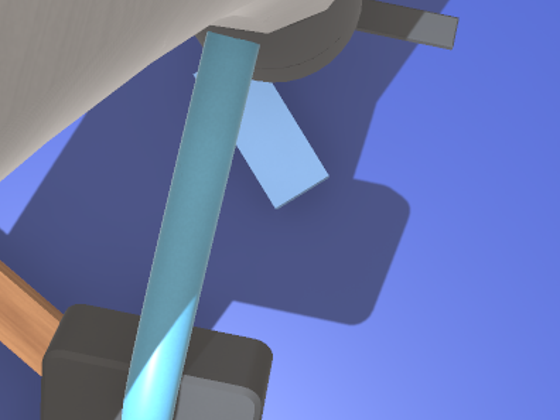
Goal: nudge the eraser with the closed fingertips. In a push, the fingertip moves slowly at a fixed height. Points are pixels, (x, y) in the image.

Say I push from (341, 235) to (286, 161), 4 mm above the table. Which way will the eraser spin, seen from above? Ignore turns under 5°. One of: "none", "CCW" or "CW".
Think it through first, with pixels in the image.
In the image, it goes mostly up.
The center of mass is at (262, 126).
The push's line passes through the center of mass.
Pushing up, through the center of mass, slides it with almost no turn.
Answer: none
